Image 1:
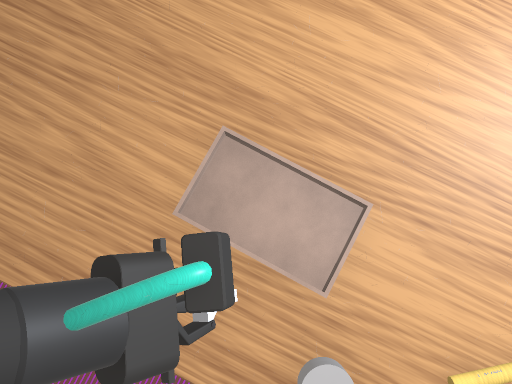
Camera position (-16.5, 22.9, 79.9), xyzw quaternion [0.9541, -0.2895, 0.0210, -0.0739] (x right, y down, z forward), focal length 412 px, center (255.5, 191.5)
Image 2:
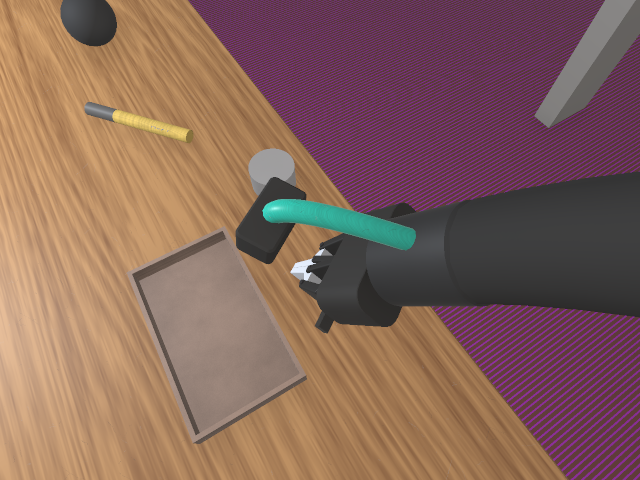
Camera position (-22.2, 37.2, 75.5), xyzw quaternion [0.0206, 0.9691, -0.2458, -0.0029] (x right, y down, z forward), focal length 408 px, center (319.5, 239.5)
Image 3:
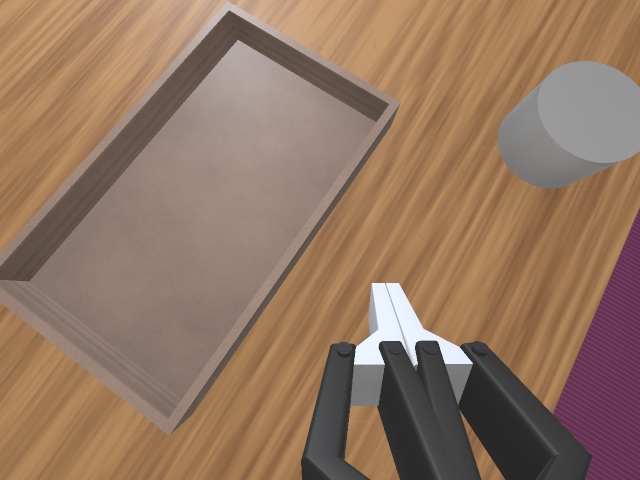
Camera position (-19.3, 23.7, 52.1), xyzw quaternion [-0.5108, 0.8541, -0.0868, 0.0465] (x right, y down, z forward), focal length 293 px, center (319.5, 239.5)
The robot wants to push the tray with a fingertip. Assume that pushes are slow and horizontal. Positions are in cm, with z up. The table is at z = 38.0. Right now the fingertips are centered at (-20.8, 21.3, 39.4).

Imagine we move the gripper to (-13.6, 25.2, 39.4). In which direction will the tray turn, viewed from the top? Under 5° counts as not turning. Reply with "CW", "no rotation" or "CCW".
no rotation

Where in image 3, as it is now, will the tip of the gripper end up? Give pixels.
(227, 201)

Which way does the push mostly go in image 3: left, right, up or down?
left

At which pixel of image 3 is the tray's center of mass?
(214, 196)
